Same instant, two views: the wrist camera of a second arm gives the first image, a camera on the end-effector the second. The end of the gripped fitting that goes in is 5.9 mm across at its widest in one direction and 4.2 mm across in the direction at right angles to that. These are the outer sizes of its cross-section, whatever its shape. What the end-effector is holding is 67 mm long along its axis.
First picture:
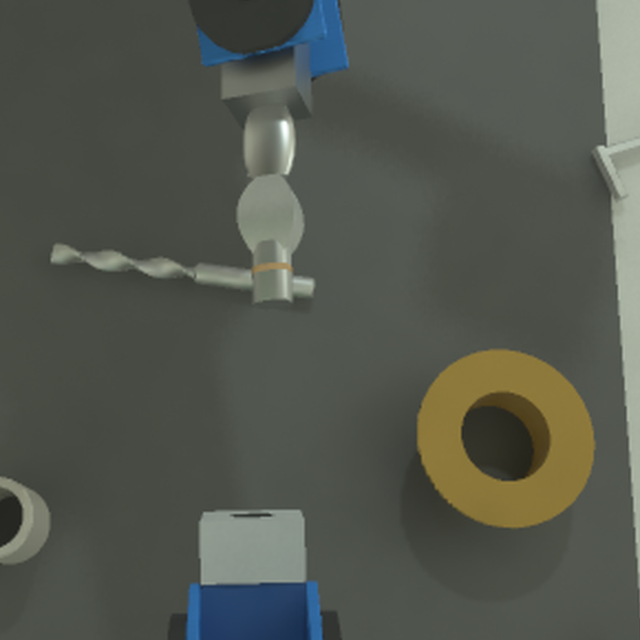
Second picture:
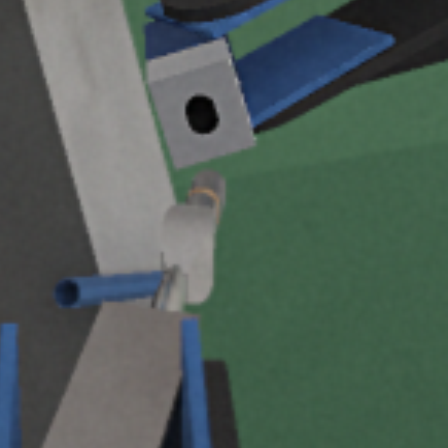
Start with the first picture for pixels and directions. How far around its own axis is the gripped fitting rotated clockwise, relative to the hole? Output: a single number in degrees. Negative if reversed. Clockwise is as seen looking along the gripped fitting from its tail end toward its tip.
18
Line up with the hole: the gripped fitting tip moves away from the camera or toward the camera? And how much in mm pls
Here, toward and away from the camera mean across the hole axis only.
0 mm
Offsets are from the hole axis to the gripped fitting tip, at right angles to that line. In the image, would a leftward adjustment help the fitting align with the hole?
Yes
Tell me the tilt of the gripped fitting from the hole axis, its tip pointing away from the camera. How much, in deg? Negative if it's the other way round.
-15
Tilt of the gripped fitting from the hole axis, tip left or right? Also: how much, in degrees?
0°
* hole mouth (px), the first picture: x=252, y=515
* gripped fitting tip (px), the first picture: x=272, y=304
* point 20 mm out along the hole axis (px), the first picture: x=249, y=370
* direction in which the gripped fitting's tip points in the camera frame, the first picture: [0.02, 0.90, -0.43]
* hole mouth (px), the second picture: x=201, y=114
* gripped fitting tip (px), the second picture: x=209, y=189
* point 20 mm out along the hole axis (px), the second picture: x=211, y=179
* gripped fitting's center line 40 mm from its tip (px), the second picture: x=135, y=404
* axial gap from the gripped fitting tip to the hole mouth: 29 mm
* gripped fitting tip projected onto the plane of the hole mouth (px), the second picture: x=196, y=92
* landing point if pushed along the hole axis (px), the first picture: x=277, y=514
